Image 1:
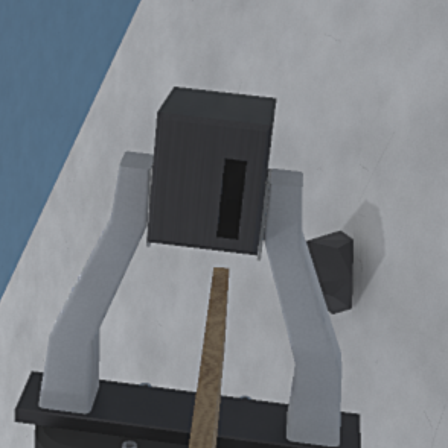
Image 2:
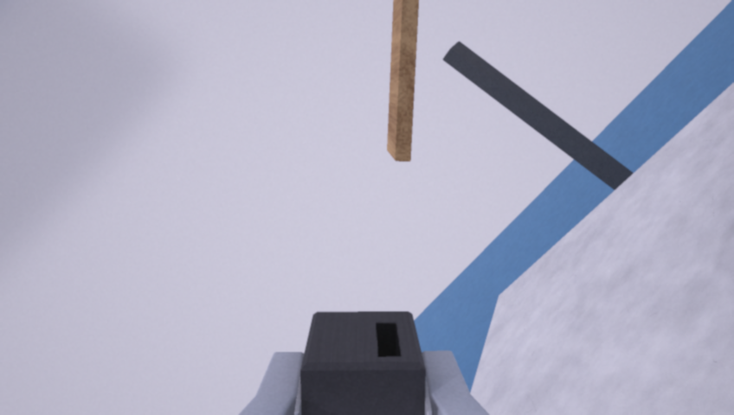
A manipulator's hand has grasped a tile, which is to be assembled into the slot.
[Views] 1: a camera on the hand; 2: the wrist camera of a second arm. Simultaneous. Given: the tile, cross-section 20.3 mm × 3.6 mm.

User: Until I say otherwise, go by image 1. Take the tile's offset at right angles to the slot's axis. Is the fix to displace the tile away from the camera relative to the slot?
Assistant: No
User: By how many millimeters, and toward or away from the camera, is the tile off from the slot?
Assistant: 9 mm away from the camera.
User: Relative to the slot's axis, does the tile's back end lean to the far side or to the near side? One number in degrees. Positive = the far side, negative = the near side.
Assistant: 1
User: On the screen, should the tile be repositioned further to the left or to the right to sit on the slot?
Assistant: It should be repositioned further to the left.
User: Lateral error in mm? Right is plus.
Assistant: 3 mm
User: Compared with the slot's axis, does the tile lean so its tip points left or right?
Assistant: Left
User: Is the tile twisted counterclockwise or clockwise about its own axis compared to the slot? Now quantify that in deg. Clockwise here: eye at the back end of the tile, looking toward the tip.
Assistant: Counterclockwise, 3°
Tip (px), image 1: (219, 308)
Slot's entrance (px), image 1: (231, 199)
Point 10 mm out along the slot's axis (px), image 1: (228, 211)
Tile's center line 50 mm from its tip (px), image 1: (205, 428)
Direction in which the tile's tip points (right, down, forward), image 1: [0.06, -0.34, 0.94]
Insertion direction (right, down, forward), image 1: [0.09, -0.32, 0.94]
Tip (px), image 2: (397, 156)
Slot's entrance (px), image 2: (387, 338)
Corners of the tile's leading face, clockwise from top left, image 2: (386, 151), (400, 151), (410, 161), (394, 161)
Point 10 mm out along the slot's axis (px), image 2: (387, 303)
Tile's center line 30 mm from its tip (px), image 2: (404, 26)
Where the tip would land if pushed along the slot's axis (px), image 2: (396, 353)
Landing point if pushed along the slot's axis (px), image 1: (234, 233)
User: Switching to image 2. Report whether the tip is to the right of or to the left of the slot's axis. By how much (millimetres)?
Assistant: Right, 2 mm
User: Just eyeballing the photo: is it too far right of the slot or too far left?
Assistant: It's too far right.
